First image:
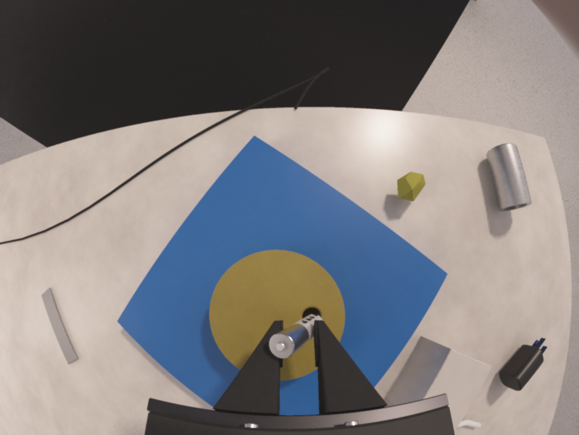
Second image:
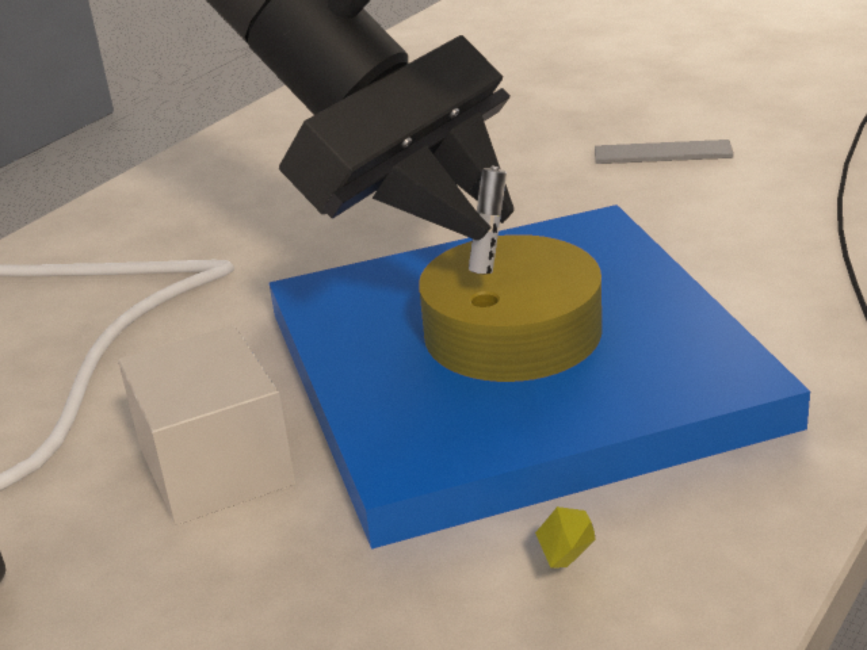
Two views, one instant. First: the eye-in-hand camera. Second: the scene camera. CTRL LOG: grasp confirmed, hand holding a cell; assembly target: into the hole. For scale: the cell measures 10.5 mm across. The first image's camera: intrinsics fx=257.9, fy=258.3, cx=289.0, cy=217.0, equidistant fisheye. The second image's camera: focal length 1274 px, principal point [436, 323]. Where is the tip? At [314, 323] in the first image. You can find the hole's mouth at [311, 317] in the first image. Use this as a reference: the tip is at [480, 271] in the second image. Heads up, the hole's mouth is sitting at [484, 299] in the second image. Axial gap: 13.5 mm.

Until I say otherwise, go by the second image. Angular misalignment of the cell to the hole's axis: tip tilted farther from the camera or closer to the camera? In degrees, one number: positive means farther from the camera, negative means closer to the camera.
-18
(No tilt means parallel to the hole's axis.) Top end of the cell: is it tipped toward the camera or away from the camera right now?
away
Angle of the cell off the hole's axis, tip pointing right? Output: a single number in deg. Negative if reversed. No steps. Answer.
-12
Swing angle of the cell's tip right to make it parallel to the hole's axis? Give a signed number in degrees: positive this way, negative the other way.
12
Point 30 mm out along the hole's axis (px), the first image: [317, 327]
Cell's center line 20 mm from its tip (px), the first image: [301, 332]
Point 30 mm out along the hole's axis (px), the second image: [480, 238]
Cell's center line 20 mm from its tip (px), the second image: [486, 225]
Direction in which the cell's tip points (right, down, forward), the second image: [-0.13, 0.96, 0.23]
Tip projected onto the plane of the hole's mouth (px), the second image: [482, 298]
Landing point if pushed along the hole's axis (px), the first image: [311, 318]
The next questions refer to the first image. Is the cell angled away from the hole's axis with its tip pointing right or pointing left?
Right
